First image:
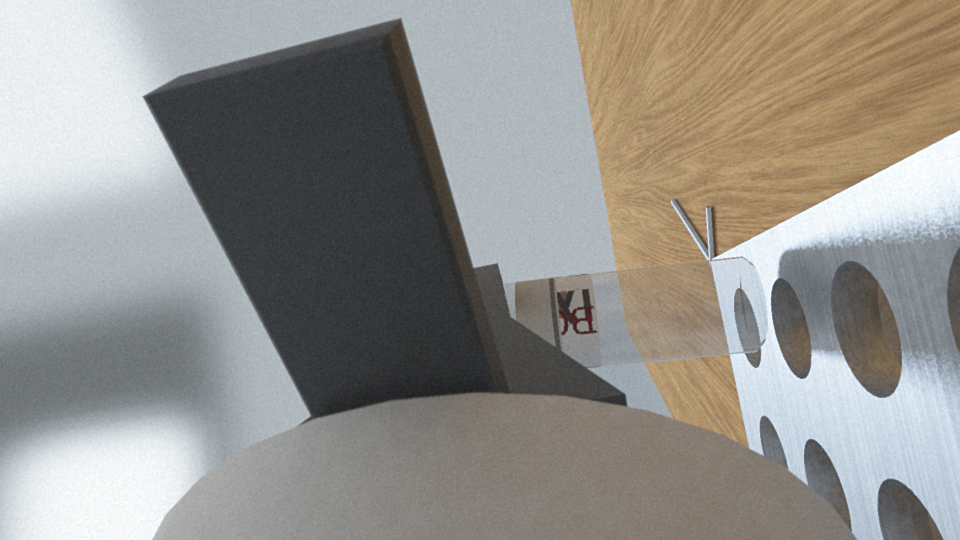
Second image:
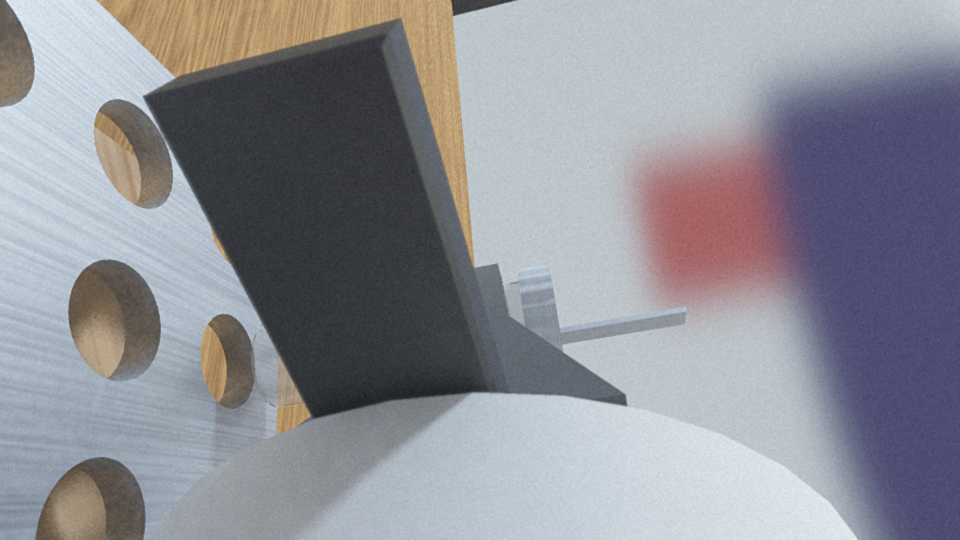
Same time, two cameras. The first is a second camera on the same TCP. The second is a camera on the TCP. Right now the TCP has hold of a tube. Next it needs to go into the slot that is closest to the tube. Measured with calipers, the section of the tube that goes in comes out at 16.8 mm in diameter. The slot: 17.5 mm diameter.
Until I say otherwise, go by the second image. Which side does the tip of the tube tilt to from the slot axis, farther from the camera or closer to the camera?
closer
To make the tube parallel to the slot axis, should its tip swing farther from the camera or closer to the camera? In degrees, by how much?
3° farther
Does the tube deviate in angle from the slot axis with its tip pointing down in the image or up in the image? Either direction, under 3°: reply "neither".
neither
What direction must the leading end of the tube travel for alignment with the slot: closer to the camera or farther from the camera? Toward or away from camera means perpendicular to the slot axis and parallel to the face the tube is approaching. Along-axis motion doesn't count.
closer
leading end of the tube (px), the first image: [752, 303]
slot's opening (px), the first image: [789, 328]
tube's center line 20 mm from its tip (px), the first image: [635, 315]
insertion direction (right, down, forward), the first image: [0.97, -0.17, -0.15]
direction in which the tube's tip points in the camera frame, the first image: [0.98, -0.12, -0.15]
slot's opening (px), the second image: [230, 360]
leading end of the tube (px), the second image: [270, 363]
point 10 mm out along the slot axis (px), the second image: [280, 351]
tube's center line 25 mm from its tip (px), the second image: [397, 344]
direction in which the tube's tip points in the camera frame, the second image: [-0.98, 0.16, 0.08]
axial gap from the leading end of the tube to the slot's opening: 5 mm
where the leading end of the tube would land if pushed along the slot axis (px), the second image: [245, 368]
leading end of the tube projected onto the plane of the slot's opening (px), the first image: [783, 298]
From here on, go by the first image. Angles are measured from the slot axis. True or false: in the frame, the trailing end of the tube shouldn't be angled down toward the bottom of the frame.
False
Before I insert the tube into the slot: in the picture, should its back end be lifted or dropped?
Dropped
